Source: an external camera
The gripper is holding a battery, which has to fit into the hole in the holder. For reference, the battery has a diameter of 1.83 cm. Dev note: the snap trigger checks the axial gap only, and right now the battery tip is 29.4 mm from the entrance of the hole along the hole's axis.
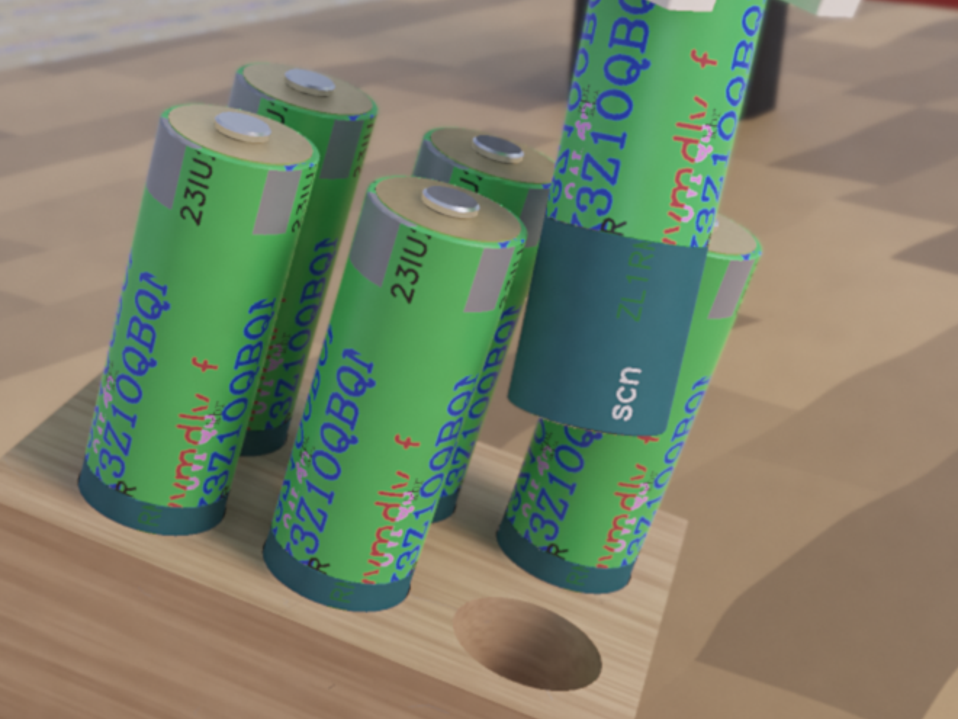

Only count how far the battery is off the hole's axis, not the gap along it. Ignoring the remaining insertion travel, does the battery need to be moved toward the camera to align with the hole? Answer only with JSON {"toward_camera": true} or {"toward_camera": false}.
{"toward_camera": true}
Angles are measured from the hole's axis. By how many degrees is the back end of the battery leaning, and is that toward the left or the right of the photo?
8°, toward the left.
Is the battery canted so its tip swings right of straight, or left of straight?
Right
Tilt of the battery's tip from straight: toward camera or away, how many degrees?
Toward, 13°
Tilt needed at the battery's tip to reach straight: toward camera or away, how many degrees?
Away, 13°
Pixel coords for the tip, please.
(585, 415)
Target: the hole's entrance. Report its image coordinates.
(527, 642)
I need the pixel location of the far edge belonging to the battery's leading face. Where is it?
(593, 402)
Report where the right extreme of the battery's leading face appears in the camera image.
(665, 433)
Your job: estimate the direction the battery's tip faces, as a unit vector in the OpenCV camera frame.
[-0.18, 0.95, 0.25]
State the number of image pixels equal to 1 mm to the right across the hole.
8.4
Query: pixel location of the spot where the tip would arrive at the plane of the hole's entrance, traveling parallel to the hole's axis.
(507, 625)
